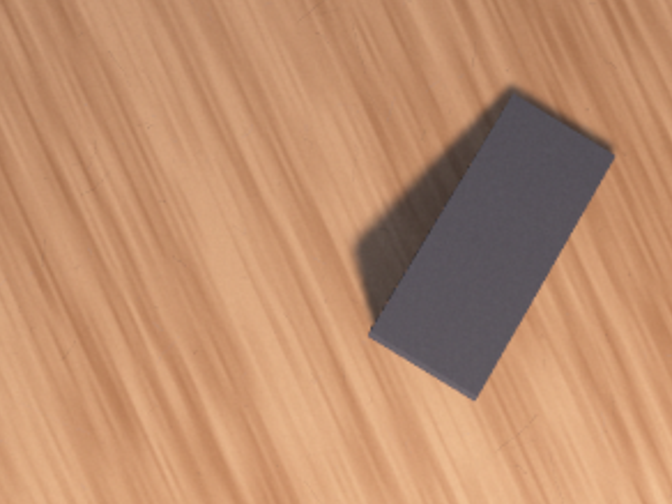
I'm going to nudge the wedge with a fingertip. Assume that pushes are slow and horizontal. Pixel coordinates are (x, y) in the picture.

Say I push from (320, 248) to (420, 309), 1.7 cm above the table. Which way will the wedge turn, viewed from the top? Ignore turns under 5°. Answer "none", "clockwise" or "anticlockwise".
anticlockwise
